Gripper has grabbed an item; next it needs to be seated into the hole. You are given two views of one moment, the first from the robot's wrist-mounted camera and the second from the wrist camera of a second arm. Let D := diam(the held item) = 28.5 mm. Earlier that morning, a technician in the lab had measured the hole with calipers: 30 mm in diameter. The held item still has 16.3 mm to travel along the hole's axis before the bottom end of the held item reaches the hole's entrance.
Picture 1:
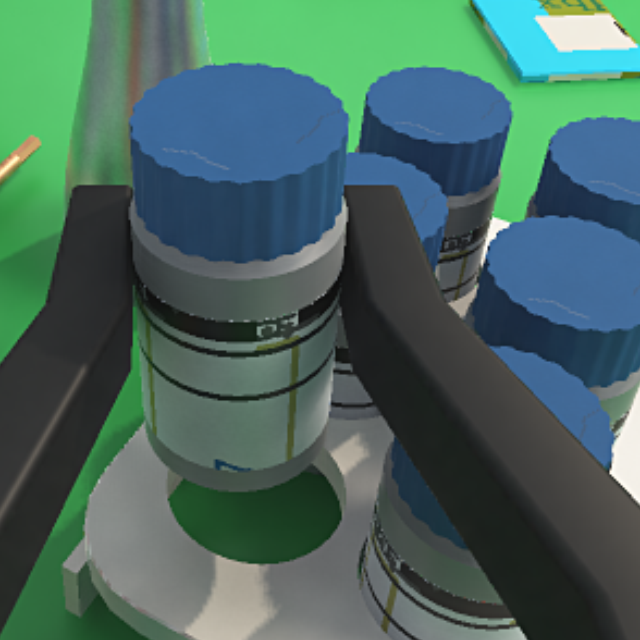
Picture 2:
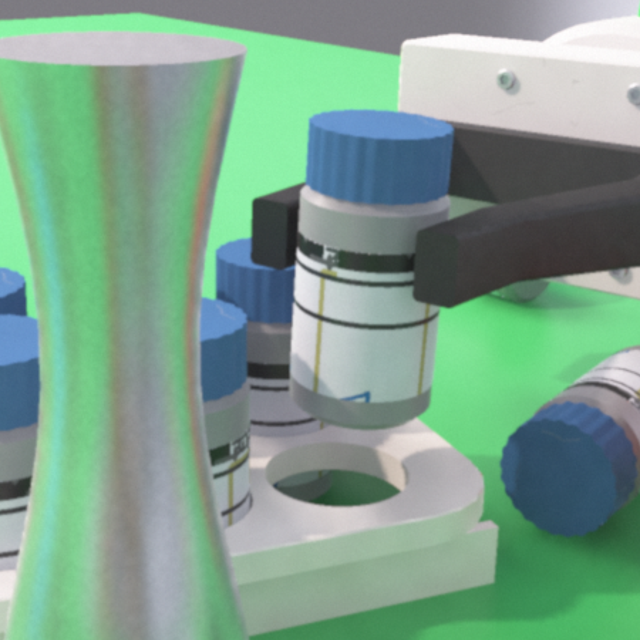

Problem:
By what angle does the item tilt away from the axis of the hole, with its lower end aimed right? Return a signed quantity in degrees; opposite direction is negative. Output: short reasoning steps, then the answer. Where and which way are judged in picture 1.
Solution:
Lower end at (235, 425)
50 mm back along its center line: (238, 165)
If it were straight, that would be at (253, 165)
The difference has a component of 15.5 px left
At about 7.86 px/mm, that's 15.5 / 7.86 = 2.0 mm
Its top leans asin(2.0 / 50) = 2° that way, so its lower end points right
So: +2
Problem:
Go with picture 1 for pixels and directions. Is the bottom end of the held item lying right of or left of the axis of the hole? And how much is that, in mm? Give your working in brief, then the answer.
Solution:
Lower end at (235, 425), hole at (255, 486)
Gap along the axis ≈ 16.3 mm
Pushed straight in, it lands at (231, 490)
Its miss has a component of 24.3 px left
Scale that way ≈ 6.03 px/mm
Offset = 24.3 / 6.03 = 4.0 mm
So: Left, 4.0 mm
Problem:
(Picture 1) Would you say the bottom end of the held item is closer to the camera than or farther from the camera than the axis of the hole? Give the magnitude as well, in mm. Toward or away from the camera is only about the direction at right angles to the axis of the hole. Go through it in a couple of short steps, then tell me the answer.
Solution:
Picture 1: lower end at (235, 425), hole at (255, 486)
Picture 2: lower end at (359, 403), hole at (336, 472)
Let g be the gap along the axis, d the offset away from picture 1's camera, and s the offset to the right in picture 1
s ≈ -4.0 mm
In picture 1 it looks 8.9 mm out along the axis: 0.62 g + 0.79 d + 0.01 s = 8.9
In picture 2 it looks 14.0 mm out along the axis: 0.9 g - 0.34 d + 0.28 s = 14.0
Solving: g = 16.3 mm, d = -1.4 mm
So: Closer, 1.4 mm
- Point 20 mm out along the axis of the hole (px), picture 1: (263, 405)
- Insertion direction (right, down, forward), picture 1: [0.00, 0.78, 0.63]
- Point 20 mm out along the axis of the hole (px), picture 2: (339, 383)
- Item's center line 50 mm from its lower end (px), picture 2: (378, 161)
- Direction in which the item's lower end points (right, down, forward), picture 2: [-0.05, 0.94, 0.33]
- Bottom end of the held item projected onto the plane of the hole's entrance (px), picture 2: (356, 477)
